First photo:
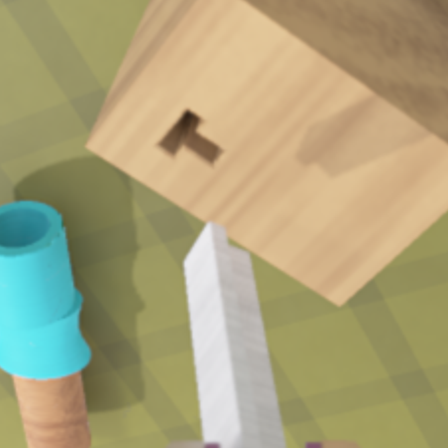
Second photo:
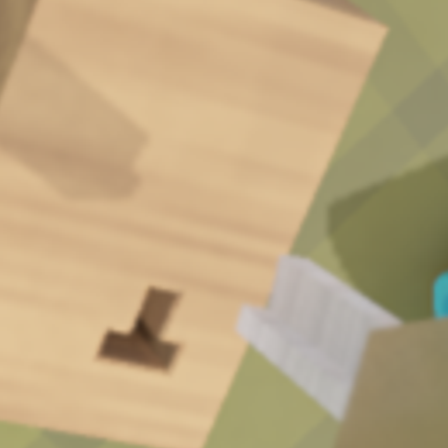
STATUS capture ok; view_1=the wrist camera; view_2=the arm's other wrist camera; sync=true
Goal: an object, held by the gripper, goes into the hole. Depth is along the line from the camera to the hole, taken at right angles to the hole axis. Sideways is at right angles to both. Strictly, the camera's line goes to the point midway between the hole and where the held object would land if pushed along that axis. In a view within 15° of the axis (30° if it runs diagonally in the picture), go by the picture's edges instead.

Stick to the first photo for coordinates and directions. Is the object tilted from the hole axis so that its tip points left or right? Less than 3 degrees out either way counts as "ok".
left
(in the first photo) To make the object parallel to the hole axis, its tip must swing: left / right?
right
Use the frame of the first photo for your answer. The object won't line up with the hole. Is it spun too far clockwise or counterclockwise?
It's spun 6° too far counterclockwise.
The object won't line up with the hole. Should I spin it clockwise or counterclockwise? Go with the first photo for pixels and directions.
Spin it 6° clockwise.
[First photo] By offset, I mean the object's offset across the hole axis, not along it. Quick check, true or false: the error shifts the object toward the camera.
False
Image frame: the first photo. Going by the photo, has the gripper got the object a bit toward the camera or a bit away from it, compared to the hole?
A bit away from the camera, 9.2 mm.
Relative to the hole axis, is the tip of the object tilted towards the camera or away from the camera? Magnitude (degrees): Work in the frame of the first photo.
away, 7 degrees
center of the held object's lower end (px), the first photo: (220, 250)
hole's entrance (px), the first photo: (195, 143)
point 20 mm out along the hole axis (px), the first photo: (169, 226)
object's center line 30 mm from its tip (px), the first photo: (242, 391)
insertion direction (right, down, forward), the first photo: [0.13, -0.62, 0.78]
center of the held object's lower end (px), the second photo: (284, 296)
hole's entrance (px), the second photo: (149, 328)
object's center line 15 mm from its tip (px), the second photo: (336, 336)
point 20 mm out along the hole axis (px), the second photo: (227, 425)
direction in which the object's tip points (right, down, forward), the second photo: [-0.28, -0.22, 0.93]
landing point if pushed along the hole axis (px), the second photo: (236, 246)
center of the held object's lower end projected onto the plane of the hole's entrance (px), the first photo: (232, 203)
